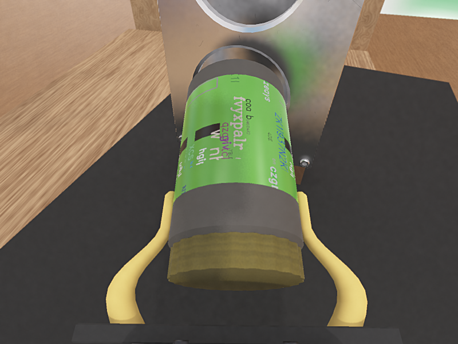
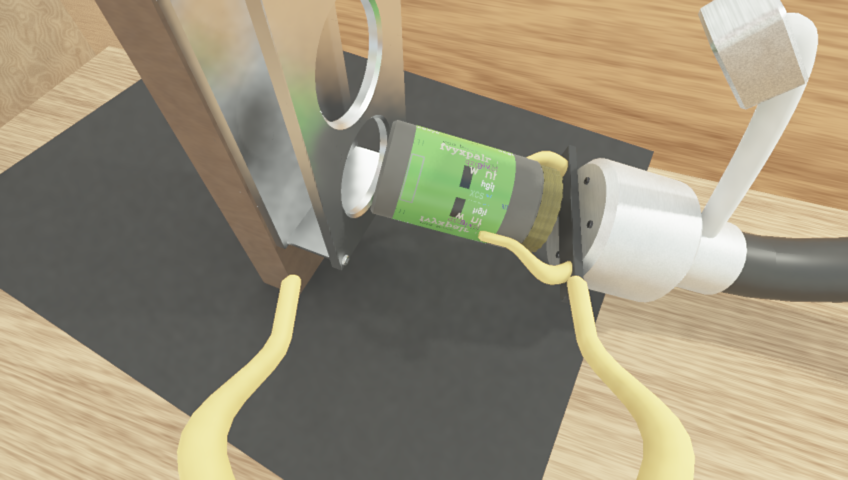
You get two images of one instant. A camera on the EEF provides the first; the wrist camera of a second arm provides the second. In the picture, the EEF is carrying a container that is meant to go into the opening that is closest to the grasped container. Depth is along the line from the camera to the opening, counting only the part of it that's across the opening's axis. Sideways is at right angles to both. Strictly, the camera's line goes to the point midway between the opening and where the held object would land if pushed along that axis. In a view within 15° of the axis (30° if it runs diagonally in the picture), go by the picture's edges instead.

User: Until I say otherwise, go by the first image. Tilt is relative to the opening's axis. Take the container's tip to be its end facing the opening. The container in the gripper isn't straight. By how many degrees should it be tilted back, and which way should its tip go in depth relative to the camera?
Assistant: 8°, tip away from the camera

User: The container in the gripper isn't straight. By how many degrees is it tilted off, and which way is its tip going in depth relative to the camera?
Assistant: 8°, tip toward the camera

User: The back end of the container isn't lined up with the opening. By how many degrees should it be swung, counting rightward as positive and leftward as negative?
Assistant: -19°

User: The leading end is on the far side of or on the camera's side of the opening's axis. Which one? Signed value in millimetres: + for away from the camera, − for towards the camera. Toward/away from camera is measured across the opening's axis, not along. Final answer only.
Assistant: -4.8

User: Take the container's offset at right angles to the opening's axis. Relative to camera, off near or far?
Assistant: Near
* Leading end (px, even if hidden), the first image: (235, 97)
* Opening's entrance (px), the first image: (239, 97)
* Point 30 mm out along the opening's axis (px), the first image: (226, 123)
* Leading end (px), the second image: (381, 166)
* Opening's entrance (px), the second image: (368, 167)
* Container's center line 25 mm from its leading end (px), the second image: (420, 177)
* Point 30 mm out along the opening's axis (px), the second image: (411, 181)
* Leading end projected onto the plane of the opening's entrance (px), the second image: (367, 161)
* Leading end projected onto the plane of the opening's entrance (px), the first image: (239, 90)

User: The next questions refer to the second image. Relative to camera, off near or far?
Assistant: Near

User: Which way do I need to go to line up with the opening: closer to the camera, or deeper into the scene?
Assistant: Deeper into the scene.

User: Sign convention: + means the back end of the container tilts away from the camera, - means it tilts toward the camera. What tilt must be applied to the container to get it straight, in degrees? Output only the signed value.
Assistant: -21
